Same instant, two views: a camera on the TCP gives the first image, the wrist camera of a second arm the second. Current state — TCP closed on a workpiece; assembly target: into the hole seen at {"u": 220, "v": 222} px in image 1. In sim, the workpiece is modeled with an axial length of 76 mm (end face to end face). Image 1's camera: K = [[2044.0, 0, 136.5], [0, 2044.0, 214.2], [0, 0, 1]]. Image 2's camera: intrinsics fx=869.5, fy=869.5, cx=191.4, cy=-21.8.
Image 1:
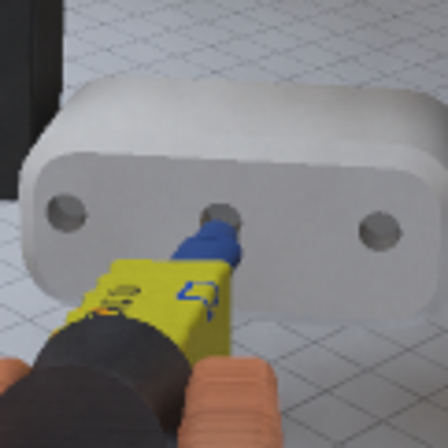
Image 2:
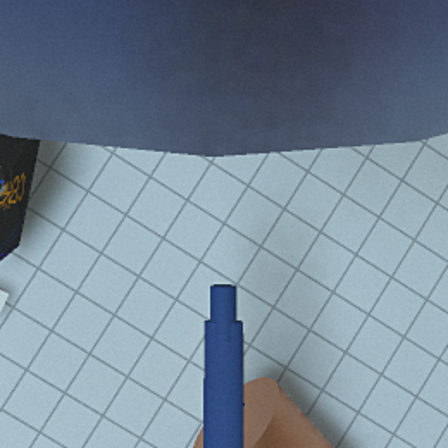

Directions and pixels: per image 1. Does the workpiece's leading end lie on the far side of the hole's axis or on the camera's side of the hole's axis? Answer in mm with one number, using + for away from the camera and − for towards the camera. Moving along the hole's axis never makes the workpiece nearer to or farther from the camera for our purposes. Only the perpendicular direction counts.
-9.0
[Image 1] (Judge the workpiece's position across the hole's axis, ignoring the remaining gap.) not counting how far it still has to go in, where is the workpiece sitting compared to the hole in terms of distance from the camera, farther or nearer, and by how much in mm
nearer, 9.0 mm
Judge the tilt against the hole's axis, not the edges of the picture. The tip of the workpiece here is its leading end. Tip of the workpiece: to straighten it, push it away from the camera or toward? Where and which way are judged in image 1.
Toward
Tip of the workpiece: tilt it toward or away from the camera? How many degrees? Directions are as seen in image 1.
Toward, 9°
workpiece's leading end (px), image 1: [217, 241]
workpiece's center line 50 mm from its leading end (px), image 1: [137, 363]
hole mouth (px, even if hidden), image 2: [205, 117]
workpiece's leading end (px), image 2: [223, 285]
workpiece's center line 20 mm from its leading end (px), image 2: [223, 412]
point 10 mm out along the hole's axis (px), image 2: [204, 172]
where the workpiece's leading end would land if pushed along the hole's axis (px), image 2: [224, 121]
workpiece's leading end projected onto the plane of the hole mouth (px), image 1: [251, 157]
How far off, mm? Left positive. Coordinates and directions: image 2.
-3.5 mm
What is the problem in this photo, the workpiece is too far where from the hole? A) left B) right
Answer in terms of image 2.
B
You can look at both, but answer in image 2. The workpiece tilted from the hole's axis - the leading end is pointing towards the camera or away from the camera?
away
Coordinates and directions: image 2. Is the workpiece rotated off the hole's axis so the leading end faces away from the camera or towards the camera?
away
